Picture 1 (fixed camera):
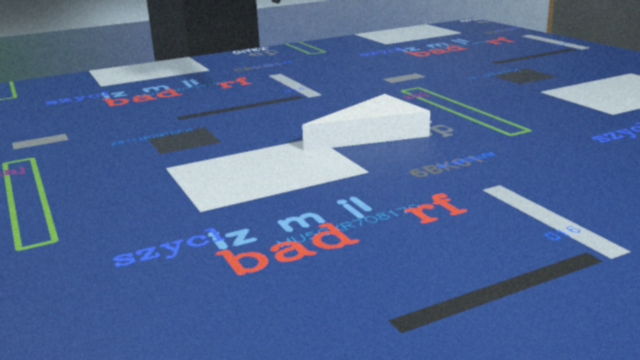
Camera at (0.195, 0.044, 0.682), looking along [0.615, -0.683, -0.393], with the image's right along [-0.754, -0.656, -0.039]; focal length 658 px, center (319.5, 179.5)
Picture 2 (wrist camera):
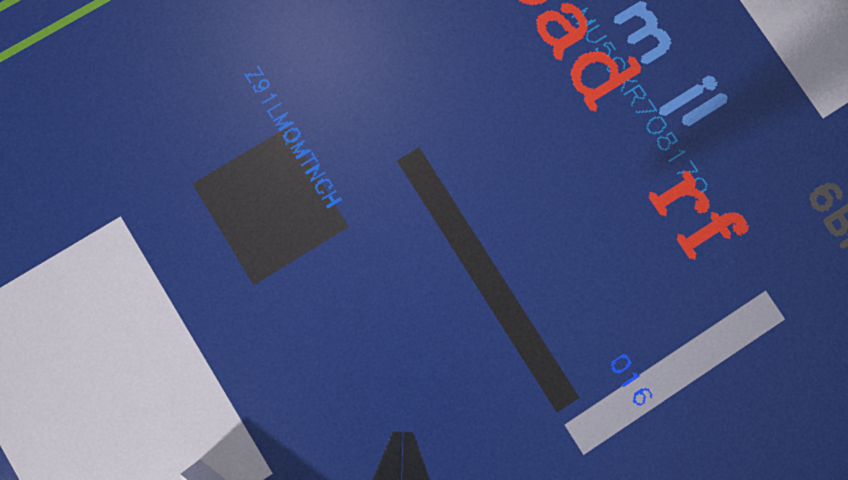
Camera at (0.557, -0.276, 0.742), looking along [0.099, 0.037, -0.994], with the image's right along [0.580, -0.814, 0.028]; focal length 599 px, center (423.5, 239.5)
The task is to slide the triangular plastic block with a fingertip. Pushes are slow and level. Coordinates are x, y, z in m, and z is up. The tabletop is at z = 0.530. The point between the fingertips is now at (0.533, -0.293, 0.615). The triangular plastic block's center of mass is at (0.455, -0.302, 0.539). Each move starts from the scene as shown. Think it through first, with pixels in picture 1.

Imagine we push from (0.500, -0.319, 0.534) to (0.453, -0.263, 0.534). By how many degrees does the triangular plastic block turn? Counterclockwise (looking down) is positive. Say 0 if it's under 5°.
Center of mass: (373, 121)
Path: (339, 111) to (340, 144)
Looking along the push, its line passes 0.023 m right of the center of mass.
Pushing on the right turns it counterclockwise.
Answer: 30

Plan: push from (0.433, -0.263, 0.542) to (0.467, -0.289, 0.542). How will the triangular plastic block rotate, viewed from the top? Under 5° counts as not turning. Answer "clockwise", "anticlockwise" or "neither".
Center of mass: (373, 121)
Path: (365, 140) to (347, 119)
Looking along the push, its line passes 0.018 m left of the center of mass.
Pushing on the left turns it clockwise.
Answer: clockwise

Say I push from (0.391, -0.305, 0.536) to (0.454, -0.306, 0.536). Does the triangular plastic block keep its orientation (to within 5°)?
Center of mass: (373, 121)
Path: (457, 143) to (378, 125)
Looking along the push, its line passes 0.004 m right of the center of mass.
The fingertip meets that side 35° from head-on, so it slides along it, and the force ends up right of the center of mass.
That turns it counterclockwise.
Answer: No

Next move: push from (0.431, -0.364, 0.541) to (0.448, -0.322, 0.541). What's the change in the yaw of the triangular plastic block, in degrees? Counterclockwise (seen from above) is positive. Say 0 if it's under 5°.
Center of mass: (373, 121)
Path: (451, 103) to (399, 113)
The line of the push goes through the center of mass.
That leaves almost no lever to turn it.
Answer: 0
